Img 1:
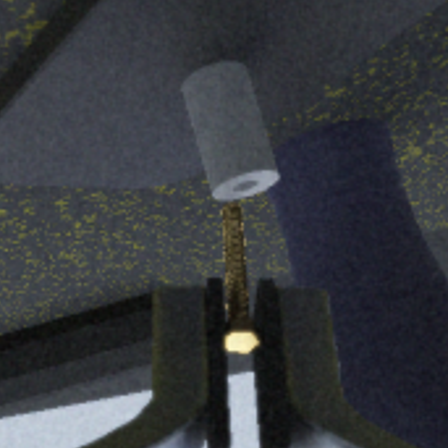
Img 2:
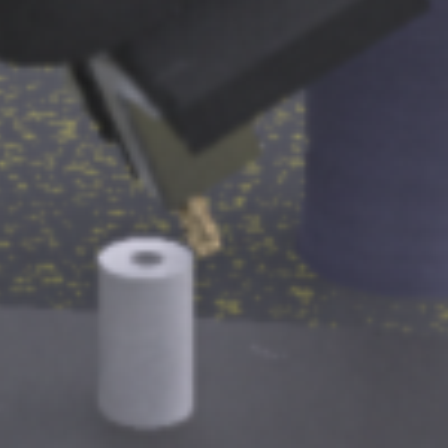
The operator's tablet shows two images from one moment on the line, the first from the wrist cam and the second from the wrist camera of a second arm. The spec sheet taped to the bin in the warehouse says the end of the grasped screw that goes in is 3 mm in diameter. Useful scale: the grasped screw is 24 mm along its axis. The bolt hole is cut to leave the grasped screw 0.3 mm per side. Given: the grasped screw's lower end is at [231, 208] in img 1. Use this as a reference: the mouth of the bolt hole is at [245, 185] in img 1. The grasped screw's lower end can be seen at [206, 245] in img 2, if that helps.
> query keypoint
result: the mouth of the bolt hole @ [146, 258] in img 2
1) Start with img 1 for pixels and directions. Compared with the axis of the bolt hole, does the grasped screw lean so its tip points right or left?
Right
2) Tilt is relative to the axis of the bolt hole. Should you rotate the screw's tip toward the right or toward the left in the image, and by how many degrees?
Toward the left, 8.3°
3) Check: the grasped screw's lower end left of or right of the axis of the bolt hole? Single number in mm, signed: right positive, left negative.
-2.8
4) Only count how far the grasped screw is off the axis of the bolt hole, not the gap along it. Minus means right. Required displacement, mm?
-2.8 mm
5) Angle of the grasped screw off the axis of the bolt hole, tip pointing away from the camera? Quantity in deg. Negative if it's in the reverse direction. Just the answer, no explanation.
29.2
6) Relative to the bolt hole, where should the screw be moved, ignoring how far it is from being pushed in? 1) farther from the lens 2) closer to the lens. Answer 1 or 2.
2
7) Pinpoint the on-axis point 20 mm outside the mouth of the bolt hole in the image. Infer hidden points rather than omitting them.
[286, 323]
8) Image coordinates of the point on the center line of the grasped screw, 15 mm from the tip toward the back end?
[236, 287]
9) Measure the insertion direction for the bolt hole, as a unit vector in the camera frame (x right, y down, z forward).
[-0.25, -0.95, 0.20]
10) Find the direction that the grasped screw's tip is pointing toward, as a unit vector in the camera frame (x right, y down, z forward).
[0.00, -0.78, 0.62]
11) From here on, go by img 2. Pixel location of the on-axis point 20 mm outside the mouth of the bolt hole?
[147, 73]
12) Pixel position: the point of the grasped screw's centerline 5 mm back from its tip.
[193, 214]
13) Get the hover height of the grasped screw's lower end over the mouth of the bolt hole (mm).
0.8
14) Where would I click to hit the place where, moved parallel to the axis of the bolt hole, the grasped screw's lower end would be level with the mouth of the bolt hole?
[206, 252]
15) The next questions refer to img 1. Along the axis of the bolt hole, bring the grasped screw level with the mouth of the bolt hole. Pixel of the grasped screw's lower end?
[230, 203]
